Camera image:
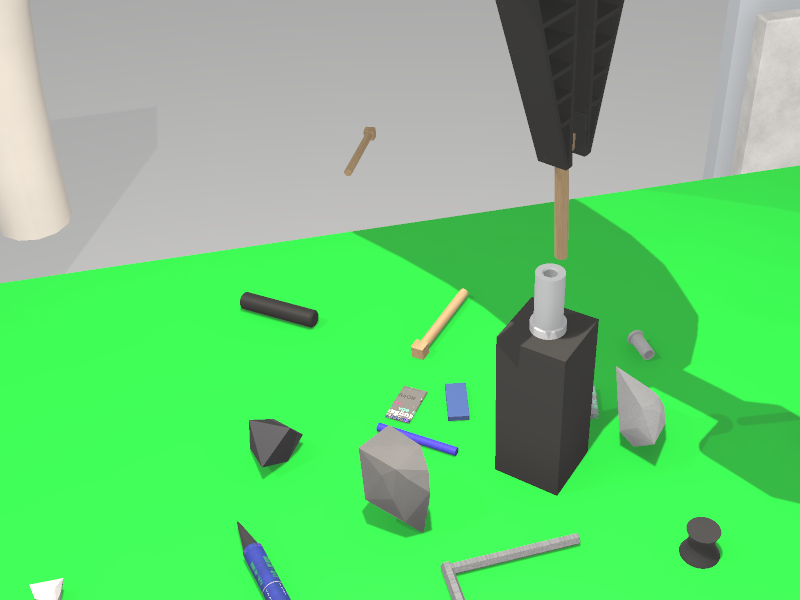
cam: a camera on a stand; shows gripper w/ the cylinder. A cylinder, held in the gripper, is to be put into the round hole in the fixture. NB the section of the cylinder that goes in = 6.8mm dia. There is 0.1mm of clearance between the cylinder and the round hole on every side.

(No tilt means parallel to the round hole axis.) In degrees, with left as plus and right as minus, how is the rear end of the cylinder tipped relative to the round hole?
+2°

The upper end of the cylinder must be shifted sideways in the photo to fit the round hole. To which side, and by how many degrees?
Right, 2°

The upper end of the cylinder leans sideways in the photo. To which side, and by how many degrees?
Left, 2°

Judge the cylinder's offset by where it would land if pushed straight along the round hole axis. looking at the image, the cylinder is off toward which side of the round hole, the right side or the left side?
the right side

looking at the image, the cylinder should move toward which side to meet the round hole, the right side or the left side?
the left side

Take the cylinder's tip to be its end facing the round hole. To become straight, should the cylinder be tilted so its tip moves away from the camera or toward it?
It should be tilted so its tip moves toward the camera.

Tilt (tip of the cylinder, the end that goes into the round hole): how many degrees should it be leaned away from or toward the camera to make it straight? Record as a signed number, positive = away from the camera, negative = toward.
-7°

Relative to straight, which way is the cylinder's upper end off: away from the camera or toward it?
Its upper end is off toward the camera.
